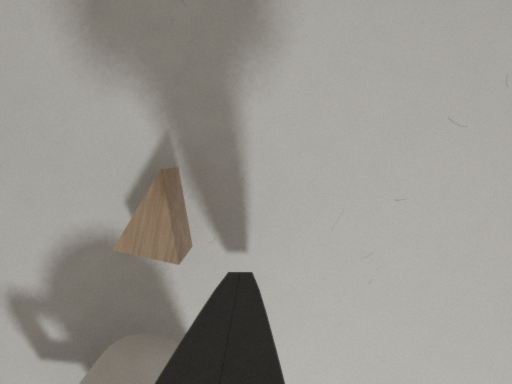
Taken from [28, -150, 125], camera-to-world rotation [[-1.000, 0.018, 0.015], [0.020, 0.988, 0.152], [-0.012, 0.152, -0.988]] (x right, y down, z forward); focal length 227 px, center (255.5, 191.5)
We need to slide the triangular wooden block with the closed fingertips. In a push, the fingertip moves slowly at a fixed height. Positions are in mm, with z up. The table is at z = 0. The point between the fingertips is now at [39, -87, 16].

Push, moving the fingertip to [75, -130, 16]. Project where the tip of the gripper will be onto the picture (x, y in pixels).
[164, 200]

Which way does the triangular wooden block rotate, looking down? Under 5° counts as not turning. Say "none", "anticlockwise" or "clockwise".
anticlockwise

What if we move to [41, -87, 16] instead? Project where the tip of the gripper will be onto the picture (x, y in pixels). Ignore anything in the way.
[236, 280]

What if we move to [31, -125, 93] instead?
[242, 319]
